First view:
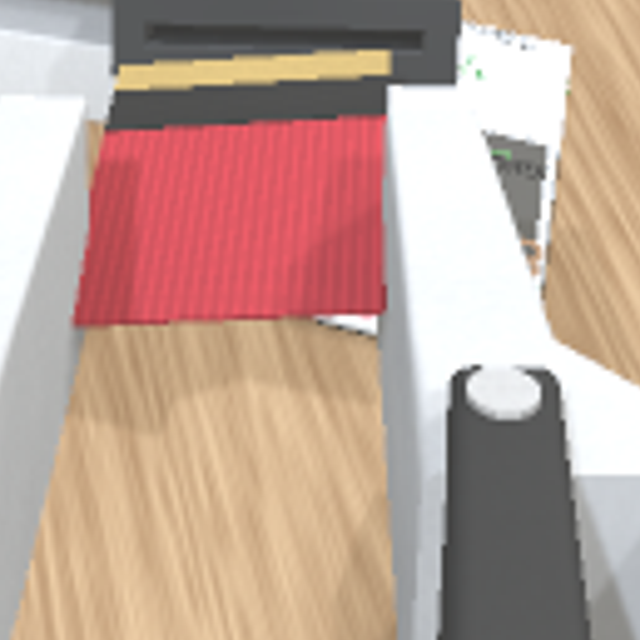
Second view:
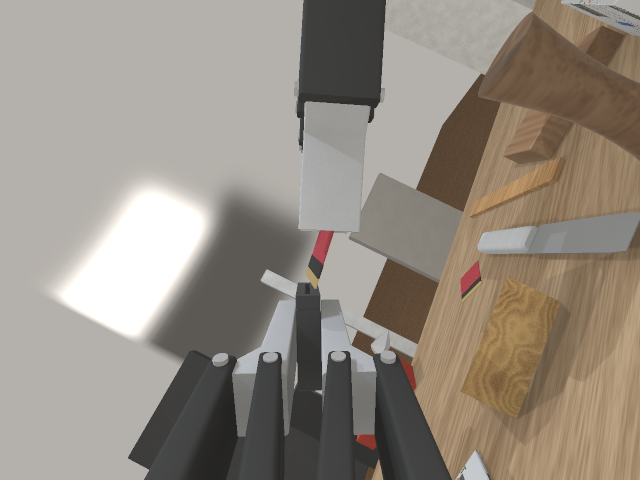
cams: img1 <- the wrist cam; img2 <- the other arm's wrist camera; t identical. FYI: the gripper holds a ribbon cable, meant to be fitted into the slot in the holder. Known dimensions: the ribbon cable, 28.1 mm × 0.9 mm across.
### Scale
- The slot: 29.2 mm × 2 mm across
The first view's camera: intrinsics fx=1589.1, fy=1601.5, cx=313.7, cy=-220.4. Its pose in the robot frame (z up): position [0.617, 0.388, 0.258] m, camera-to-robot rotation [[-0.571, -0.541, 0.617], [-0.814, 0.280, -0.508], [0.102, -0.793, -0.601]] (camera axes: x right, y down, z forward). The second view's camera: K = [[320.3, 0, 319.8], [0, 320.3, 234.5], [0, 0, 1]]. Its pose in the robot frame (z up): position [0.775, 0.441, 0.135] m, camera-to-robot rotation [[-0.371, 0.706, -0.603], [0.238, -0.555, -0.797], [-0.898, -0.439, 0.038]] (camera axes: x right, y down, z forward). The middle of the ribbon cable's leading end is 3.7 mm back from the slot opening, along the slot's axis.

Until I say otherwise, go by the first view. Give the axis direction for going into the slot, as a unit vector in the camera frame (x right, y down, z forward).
[0.00, -0.16, 0.99]
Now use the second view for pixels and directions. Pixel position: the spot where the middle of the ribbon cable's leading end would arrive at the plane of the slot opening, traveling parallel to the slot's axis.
[310, 289]
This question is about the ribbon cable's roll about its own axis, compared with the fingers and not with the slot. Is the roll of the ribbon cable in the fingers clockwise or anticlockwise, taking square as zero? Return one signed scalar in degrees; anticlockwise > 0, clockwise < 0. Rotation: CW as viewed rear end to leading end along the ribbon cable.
8
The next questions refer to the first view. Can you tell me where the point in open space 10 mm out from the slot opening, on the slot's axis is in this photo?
[283, 71]
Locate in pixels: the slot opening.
[285, 38]
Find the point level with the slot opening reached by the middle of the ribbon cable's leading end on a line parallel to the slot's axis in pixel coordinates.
[255, 49]
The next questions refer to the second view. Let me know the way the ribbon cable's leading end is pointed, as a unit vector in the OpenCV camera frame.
[-0.31, 0.95, 0.03]
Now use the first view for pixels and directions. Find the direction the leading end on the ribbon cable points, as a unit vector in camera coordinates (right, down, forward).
[0.05, -0.48, 0.88]
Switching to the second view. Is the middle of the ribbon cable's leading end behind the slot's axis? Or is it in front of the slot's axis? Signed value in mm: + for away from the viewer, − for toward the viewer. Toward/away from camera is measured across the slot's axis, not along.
-3.1
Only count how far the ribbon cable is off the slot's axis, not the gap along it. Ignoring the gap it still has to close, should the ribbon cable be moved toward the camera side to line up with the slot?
No
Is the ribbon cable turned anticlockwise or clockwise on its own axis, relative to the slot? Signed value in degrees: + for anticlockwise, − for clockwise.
8
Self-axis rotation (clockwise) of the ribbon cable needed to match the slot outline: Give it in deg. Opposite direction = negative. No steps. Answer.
8
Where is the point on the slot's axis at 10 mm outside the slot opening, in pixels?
[307, 265]
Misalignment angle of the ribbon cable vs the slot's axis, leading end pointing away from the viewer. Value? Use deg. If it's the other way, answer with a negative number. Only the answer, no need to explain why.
3
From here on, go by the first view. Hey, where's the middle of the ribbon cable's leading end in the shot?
[254, 61]
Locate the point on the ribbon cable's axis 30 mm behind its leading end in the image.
[224, 281]
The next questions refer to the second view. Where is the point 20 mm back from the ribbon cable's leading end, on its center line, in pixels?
[324, 237]
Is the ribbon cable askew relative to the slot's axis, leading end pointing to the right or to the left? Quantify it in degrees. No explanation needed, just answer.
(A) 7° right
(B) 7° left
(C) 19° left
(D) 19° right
C
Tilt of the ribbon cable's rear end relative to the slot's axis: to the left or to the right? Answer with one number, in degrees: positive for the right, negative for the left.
19
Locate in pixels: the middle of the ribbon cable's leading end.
[310, 280]
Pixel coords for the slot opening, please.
[307, 288]
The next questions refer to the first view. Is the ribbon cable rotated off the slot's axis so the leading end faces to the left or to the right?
right
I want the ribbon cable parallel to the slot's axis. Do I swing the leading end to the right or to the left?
left
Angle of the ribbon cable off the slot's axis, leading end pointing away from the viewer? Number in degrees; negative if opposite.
-19
